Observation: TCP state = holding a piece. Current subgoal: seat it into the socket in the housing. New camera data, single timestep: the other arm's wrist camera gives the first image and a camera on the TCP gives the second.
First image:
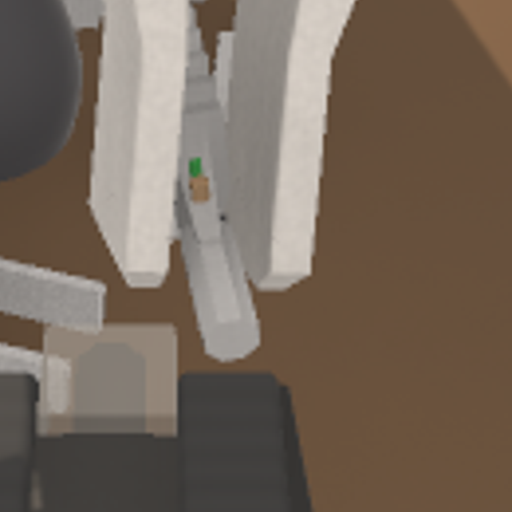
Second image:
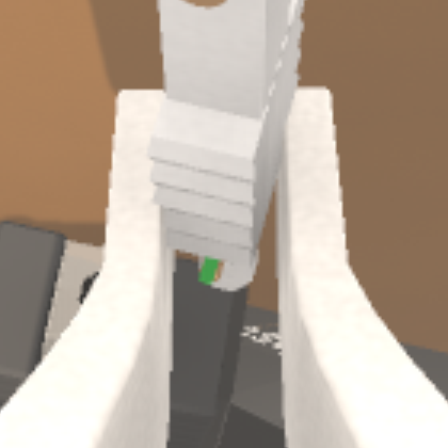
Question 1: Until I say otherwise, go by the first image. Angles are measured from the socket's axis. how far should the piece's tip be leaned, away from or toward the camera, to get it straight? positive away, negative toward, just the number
-4°
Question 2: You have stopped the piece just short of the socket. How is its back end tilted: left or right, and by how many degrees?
Left, 8°
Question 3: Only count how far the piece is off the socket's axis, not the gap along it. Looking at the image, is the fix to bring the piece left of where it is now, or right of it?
The fix is to bring it left.
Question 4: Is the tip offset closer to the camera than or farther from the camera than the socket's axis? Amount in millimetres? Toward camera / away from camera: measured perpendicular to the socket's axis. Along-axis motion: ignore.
2.4 mm farther
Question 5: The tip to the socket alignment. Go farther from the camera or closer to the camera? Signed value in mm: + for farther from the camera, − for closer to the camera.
-2.4
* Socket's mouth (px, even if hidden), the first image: [111, 369]
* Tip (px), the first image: [232, 340]
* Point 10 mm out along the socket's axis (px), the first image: [115, 269]
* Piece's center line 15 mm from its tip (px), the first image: [196, 196]
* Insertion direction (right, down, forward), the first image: [0.00, 0.46, -0.89]
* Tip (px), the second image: [229, 266]
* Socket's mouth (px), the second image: [110, 296]
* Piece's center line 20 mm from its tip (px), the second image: [228, 154]
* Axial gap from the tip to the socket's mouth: 5.2 mm
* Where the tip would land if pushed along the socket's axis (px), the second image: [218, 292]
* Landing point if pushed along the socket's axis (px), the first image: [235, 394]
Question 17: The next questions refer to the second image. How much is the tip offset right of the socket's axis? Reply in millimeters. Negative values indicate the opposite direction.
+7.9
